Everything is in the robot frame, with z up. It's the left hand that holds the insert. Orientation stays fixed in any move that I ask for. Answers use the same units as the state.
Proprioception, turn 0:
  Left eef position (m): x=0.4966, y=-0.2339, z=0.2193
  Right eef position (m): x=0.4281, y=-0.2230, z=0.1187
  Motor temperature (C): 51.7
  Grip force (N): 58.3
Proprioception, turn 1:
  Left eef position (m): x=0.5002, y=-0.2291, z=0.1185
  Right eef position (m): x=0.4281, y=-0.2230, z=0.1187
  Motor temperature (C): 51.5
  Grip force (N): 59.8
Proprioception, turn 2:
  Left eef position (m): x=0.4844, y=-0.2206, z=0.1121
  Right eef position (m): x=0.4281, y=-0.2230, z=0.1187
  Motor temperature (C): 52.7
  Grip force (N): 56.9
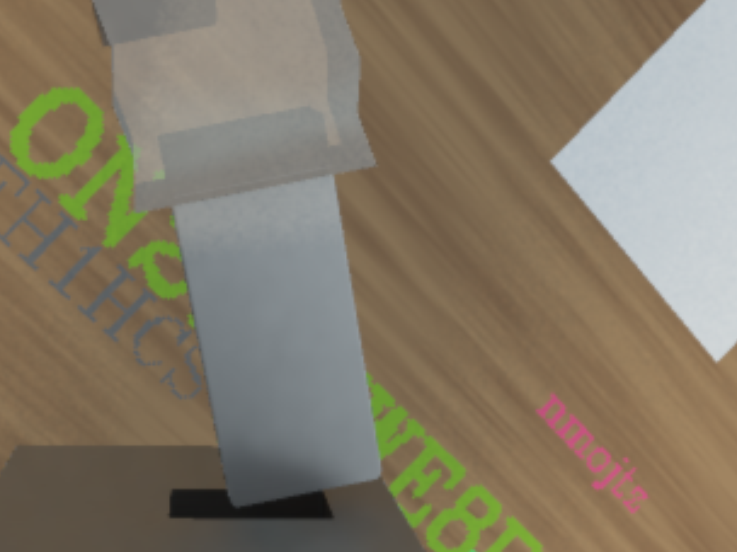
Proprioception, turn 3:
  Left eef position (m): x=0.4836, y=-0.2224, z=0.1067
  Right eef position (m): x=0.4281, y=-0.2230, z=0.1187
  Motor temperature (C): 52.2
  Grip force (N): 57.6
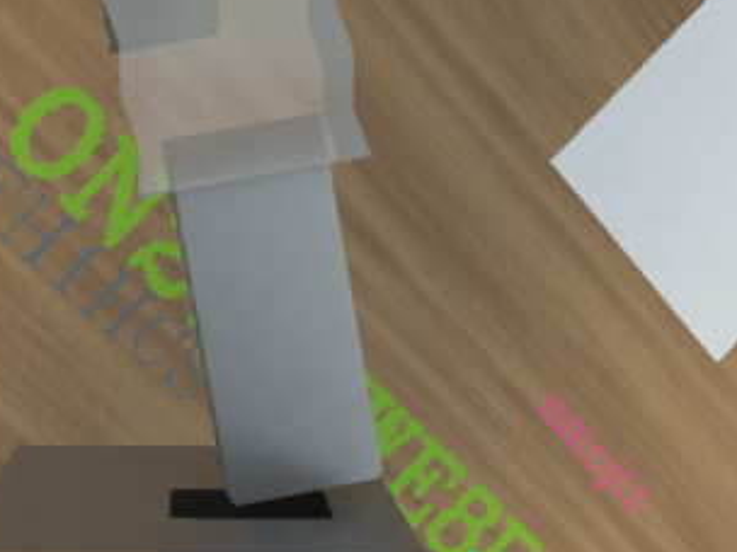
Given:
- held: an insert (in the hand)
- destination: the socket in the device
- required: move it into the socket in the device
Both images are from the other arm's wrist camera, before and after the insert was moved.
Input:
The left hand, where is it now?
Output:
x=0.4836, y=-0.2224, z=0.1067
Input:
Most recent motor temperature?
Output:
52.2 C
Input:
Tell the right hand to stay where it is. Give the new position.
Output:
x=0.4281, y=-0.2230, z=0.1187
